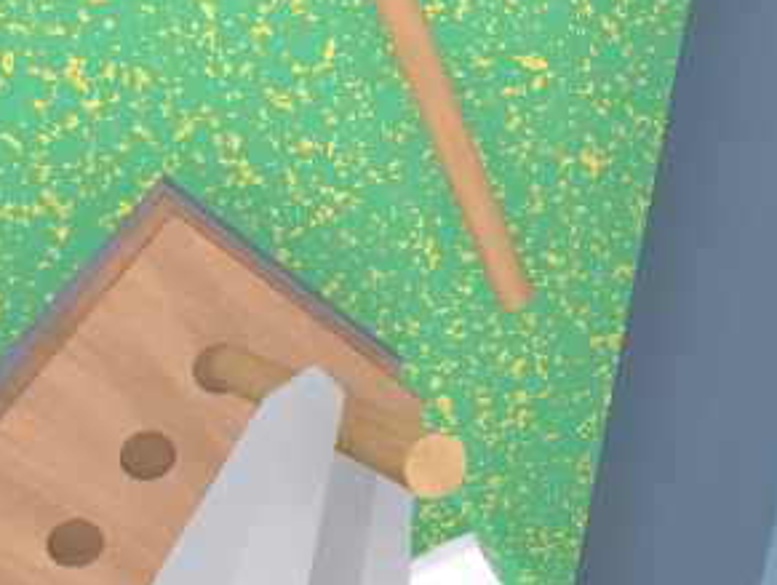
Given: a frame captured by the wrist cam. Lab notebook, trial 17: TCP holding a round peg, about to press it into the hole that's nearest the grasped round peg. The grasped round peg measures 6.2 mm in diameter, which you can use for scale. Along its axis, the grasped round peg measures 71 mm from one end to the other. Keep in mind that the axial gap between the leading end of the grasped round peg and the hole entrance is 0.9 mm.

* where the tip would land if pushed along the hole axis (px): [233, 366]
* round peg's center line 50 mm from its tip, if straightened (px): [289, 491]
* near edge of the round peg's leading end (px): [225, 347]
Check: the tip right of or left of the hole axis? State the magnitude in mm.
right, 2 mm
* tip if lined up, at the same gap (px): [220, 370]
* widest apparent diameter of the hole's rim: 55 px
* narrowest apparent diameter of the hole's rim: 50 px
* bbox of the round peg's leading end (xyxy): [211, 345, 255, 389]
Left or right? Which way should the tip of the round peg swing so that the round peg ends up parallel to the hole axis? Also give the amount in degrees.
right, 10 deg
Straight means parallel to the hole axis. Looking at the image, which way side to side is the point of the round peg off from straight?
Left
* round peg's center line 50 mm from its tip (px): [357, 428]
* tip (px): [233, 367]
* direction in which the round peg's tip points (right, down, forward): [-0.52, -0.11, 0.85]
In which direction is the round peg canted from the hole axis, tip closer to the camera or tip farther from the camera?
farther
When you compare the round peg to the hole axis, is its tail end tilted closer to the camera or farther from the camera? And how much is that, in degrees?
closer, 4 deg
